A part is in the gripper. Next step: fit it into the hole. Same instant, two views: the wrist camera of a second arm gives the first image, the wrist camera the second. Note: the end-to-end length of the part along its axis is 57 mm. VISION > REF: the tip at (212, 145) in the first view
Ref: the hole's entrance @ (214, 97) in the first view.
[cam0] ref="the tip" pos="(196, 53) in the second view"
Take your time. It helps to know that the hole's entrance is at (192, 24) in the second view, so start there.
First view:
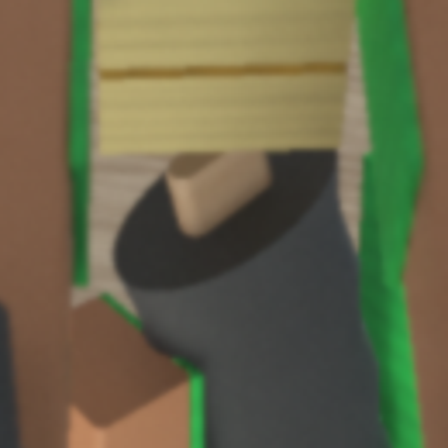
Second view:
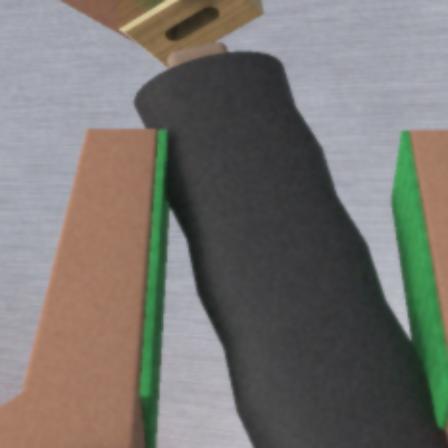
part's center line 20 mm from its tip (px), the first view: (263, 346)
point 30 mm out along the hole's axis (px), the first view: (201, 420)
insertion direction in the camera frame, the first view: [0.00, -0.77, -0.63]
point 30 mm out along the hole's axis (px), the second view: (224, 274)
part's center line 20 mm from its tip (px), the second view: (255, 200)
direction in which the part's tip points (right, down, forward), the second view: [-0.28, -0.74, 0.61]
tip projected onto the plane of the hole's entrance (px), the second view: (192, 24)
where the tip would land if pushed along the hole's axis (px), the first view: (214, 96)
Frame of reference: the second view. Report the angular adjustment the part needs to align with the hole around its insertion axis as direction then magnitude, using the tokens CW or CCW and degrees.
CCW 34
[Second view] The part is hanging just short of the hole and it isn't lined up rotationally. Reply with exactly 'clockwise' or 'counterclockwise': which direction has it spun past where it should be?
clockwise
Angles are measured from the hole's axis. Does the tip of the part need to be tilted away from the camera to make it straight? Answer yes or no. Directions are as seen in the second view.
no
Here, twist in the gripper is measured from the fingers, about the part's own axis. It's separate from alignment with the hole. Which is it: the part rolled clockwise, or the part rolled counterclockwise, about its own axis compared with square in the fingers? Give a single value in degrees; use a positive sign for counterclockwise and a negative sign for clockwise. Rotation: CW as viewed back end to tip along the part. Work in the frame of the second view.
2
